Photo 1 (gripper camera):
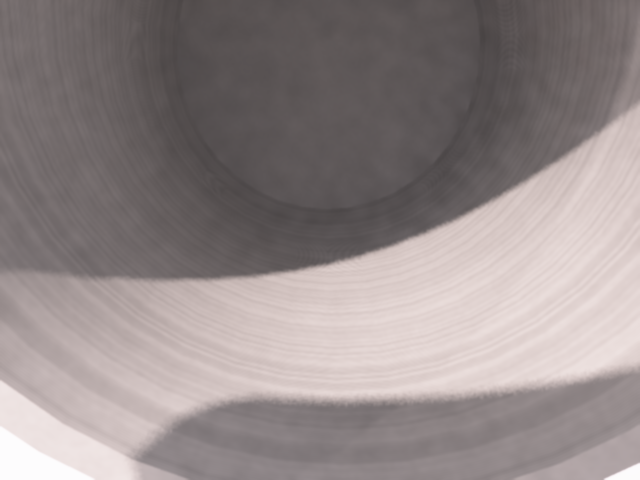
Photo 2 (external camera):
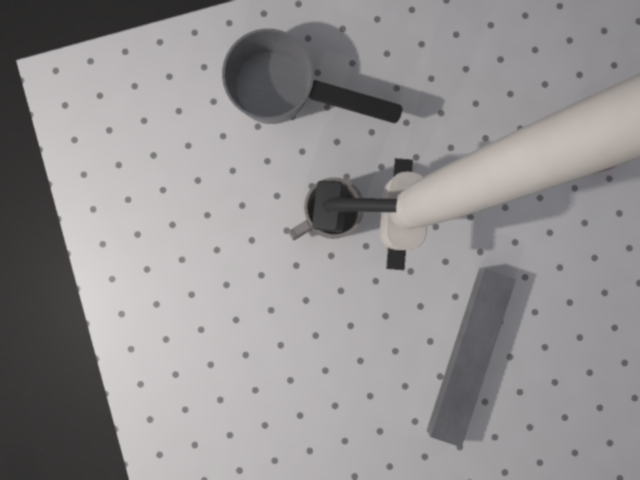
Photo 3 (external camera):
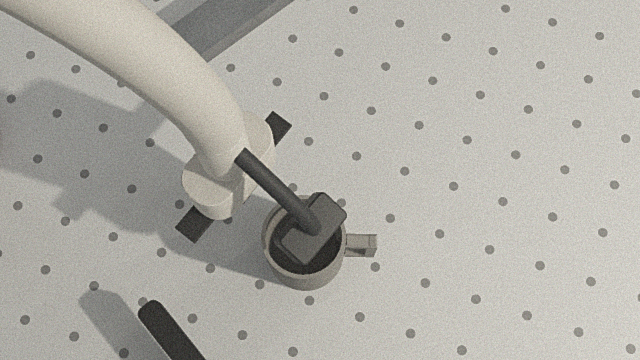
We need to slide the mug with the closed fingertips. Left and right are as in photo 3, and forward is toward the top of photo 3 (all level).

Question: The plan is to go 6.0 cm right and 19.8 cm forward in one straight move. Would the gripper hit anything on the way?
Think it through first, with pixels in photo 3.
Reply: Path of the gripper's tip: (243, 198) to (307, 6)
Height above the table: 1.5 cm to 1.5 cm
Nothing is in the way.
Answer: No
